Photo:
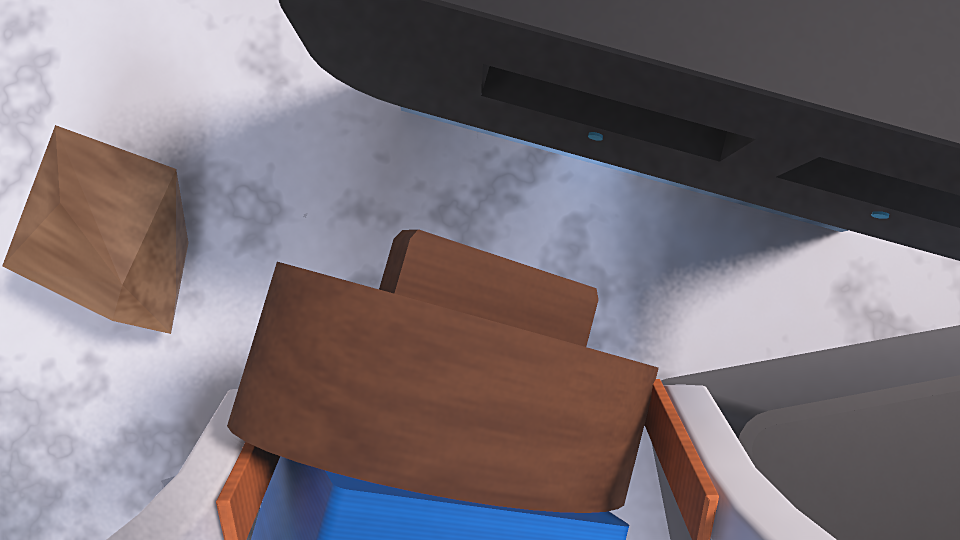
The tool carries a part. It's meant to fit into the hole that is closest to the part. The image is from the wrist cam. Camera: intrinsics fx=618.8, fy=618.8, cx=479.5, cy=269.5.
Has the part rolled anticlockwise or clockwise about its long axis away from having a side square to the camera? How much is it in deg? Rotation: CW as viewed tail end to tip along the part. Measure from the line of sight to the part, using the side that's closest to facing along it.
Clockwise, 26°

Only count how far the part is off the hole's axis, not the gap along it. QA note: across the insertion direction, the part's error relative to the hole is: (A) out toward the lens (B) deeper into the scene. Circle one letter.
B

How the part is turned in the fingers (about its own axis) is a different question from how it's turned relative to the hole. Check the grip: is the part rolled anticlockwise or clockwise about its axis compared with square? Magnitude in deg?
Clockwise, 25°

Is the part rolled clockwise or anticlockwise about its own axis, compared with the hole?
Clockwise

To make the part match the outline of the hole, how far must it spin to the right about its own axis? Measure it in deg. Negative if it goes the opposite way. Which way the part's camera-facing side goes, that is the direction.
-25
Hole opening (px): (609, 116)
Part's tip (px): (502, 260)
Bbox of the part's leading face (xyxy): [401, 229, 596, 288]
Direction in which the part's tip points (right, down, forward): [0.27, -0.96, 0.08]
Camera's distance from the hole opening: 8.0 cm

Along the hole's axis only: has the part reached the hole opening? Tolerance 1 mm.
No
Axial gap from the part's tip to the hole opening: 20 mm
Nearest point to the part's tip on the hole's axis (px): (568, 269)
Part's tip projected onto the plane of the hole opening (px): (539, 125)
